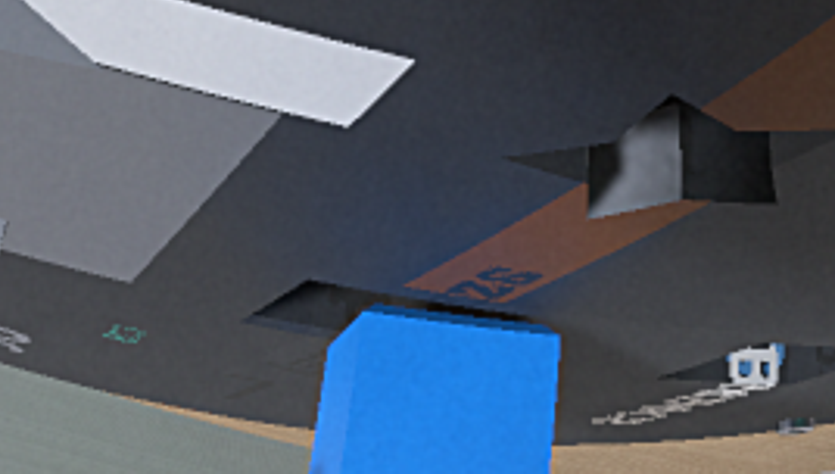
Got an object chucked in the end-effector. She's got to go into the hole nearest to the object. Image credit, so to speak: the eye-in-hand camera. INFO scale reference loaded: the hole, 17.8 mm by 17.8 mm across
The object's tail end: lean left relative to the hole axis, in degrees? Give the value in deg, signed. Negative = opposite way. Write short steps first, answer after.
Tip at (438, 332)
10 mm back along its center line: (425, 447)
If it were straight, that would be at (427, 448)
The difference has a component of 2.4 px left
At about 12.59 px/mm, that's 2.4 / 12.59 = 0.2 mm
Its tail end leans asin(0.2 / 10) = 1° that way, so its tip points right
Final answer: 1
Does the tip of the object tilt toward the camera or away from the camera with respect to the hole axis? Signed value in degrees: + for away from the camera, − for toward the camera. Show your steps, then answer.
If it were straight, the object would be seen about 77° from end-on
It's seen about 77° from end-on
Its tail end leans 77 - 77 = 0°
Final answer: 0
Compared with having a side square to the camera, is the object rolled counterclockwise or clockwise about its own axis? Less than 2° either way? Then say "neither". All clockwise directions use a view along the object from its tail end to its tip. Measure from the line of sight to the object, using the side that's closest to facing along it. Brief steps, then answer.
Across its tip, its midline runs from (358, 321) to (517, 342)
Square to the camera, that would run from (357, 325) to (521, 338)
So it's rolled about 13° clockwise
Final answer: clockwise
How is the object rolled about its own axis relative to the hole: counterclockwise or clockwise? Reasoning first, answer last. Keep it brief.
Across its tip, its midline runs from (358, 321) to (517, 342)
Matched to the hole, that would run from (362, 318) to (512, 344)
So it's rolled about 9° counterclockwise
Final answer: counterclockwise
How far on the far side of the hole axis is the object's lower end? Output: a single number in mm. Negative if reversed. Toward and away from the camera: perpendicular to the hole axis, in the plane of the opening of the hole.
0.6
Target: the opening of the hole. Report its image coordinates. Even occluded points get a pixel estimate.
(382, 323)
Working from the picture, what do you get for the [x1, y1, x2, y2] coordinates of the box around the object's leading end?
[343, 303, 544, 356]
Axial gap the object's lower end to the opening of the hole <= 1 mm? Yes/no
yes
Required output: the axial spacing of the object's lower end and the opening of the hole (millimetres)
0.3
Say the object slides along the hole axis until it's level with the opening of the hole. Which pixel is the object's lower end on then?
(439, 329)
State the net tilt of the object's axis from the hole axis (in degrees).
1
